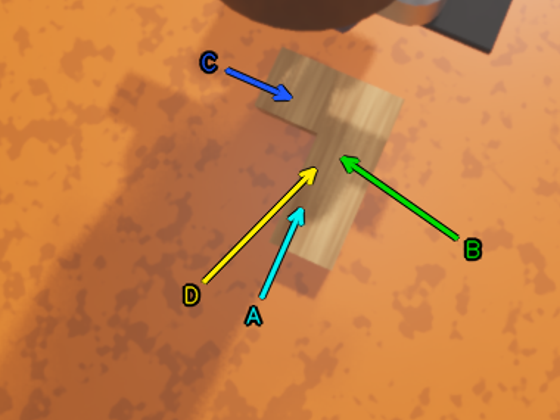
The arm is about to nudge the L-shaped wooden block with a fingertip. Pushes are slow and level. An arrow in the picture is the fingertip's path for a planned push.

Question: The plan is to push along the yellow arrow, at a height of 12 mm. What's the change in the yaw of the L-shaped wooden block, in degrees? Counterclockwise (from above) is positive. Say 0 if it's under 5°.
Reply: 13
